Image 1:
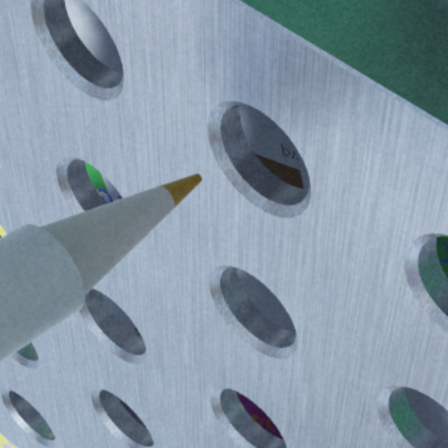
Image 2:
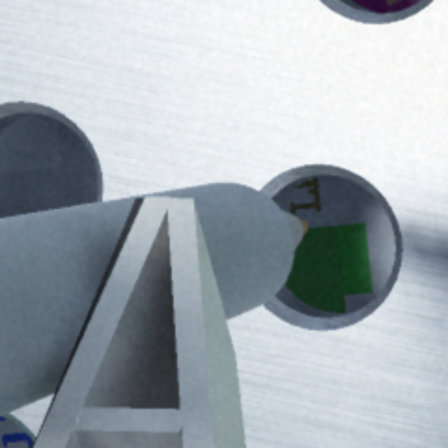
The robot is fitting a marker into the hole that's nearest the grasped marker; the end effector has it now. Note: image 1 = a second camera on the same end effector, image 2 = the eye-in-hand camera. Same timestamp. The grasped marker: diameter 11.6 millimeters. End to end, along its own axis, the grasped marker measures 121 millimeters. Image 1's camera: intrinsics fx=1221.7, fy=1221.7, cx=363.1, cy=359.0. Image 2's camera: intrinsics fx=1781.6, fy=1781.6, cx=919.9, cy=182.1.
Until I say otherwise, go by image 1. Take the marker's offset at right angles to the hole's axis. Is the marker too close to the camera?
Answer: No.
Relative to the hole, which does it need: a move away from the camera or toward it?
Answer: toward
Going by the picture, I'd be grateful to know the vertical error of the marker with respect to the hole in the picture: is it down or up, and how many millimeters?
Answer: Up, 3.1 mm
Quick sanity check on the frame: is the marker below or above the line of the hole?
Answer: Above
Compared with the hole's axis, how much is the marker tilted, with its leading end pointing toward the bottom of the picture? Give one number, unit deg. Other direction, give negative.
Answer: 6
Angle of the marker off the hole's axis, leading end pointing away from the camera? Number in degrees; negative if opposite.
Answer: 6
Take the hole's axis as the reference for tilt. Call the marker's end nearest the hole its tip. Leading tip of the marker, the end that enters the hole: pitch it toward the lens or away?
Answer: Toward the lens
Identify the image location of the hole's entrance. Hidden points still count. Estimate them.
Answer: [258, 161]
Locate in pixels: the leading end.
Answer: [198, 177]
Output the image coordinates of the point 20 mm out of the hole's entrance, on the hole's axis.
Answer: [152, 247]
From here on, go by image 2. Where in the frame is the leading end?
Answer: [302, 226]
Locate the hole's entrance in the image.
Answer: [320, 247]
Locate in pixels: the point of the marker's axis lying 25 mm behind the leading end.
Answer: [225, 248]
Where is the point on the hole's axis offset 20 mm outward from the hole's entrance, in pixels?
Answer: [236, 266]
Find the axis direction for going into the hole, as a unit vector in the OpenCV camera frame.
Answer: [0.06, -0.06, 1.00]
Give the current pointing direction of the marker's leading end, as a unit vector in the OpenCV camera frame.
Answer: [-0.08, -0.05, 1.00]
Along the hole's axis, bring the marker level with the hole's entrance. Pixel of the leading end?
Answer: [333, 220]
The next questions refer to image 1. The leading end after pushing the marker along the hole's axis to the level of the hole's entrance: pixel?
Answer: [240, 144]
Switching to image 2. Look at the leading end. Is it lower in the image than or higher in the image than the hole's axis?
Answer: higher
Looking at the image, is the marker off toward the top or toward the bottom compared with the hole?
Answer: It's off toward the top of the image.
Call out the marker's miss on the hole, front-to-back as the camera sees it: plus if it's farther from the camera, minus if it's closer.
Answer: -2.0 mm
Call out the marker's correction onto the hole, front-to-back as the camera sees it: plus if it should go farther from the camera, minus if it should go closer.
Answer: +2.0 mm
